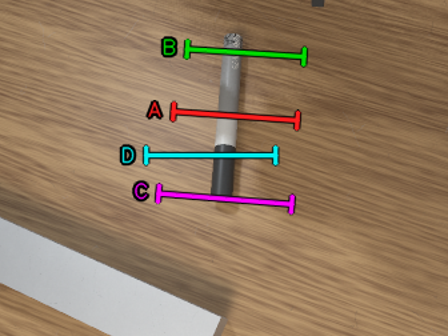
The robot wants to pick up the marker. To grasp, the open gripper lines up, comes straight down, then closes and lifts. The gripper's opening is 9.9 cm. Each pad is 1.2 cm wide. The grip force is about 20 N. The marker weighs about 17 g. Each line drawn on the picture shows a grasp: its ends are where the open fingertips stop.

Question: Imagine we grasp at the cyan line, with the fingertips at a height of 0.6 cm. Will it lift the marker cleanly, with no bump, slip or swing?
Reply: Yes.
